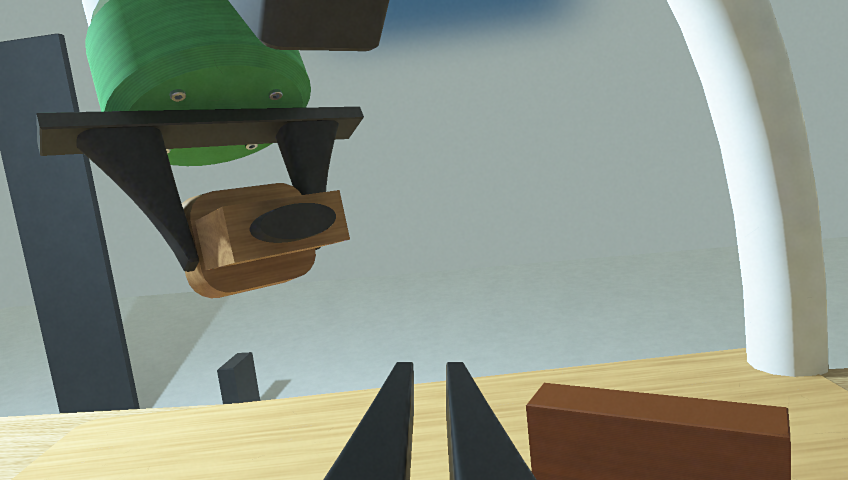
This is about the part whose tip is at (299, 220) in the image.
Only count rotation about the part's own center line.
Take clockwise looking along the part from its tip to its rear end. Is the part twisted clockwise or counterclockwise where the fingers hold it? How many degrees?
Counterclockwise, 2°
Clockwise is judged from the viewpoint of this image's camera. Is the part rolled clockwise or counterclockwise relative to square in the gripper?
Counterclockwise
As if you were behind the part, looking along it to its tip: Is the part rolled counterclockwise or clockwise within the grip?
Clockwise
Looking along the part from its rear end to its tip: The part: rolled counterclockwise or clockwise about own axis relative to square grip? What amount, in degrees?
Clockwise, 2°
